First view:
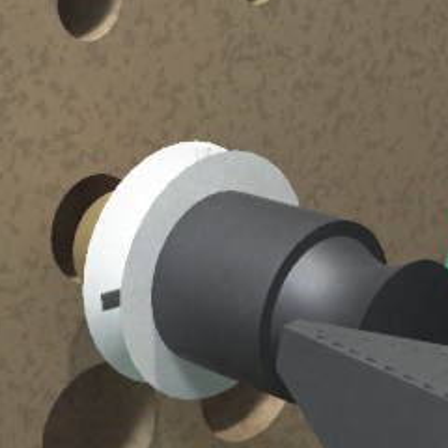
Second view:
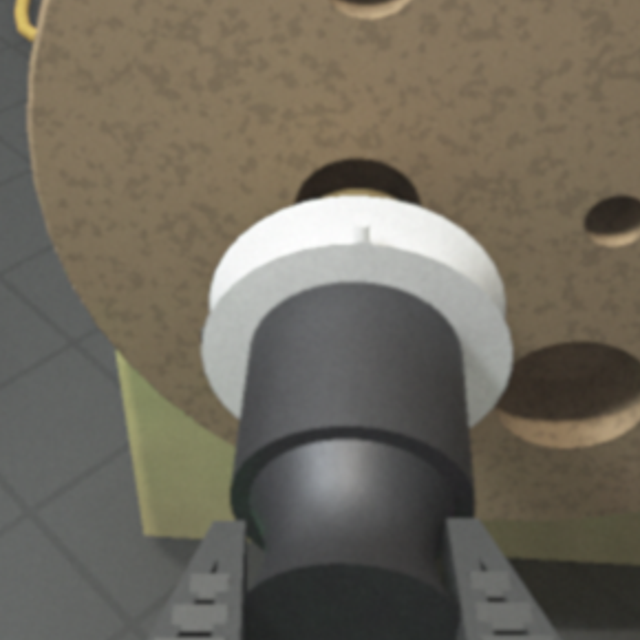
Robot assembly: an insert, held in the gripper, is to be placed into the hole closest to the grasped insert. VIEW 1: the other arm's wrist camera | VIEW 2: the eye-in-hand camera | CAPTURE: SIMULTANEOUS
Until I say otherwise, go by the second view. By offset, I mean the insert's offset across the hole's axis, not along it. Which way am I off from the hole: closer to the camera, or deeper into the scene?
Deeper into the scene.
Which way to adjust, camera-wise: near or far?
Near.
